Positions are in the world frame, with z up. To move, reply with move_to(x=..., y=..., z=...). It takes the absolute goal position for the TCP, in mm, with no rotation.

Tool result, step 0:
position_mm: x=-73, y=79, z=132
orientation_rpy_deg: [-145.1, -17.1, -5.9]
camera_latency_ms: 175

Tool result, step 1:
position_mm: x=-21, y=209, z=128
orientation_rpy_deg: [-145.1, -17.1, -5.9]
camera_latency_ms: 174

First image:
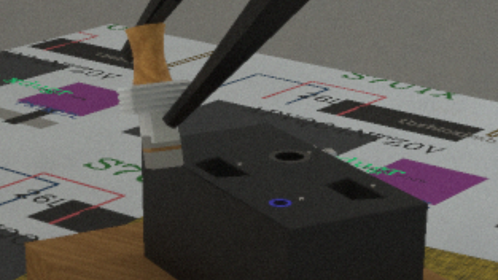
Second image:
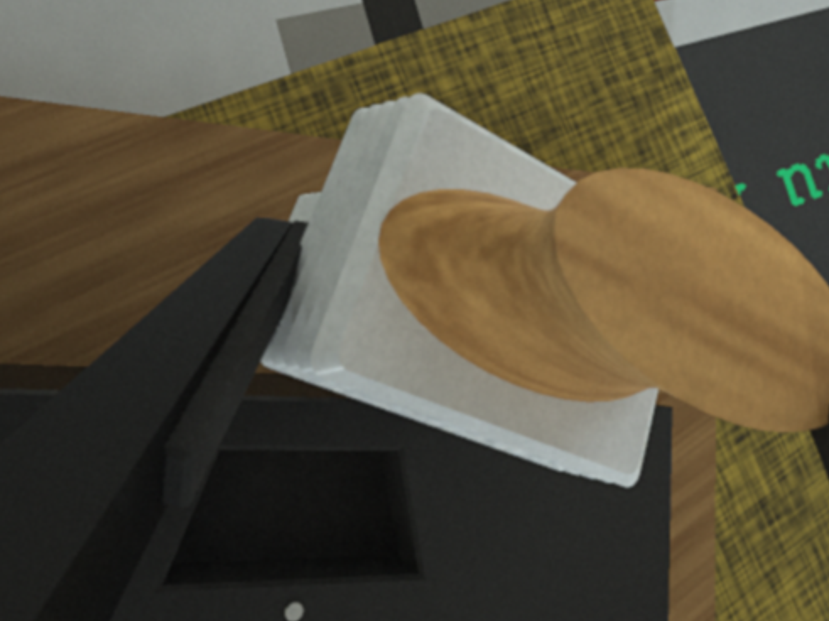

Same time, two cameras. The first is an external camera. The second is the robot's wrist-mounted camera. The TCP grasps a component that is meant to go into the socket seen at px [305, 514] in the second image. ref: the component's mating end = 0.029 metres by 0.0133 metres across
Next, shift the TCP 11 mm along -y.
move_to(x=-21, y=198, z=128)
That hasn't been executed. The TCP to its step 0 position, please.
move_to(x=-73, y=79, z=132)
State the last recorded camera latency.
174 ms
